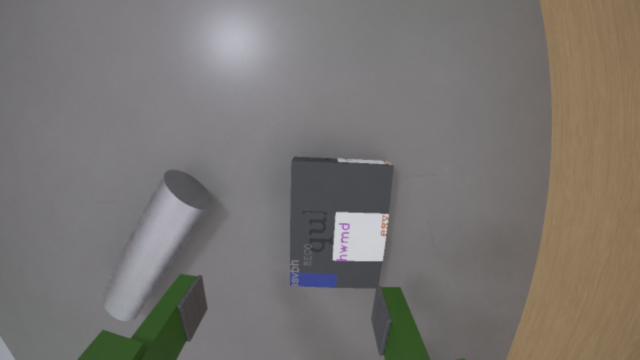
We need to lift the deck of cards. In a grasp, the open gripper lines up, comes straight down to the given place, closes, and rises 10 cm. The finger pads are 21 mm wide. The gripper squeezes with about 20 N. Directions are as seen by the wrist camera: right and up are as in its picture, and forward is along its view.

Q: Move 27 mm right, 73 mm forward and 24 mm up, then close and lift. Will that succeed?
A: Yes.

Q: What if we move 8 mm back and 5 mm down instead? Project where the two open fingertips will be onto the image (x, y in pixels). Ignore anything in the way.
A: (200, 307) and (375, 318)

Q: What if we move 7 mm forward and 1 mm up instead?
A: (210, 285) and (371, 295)
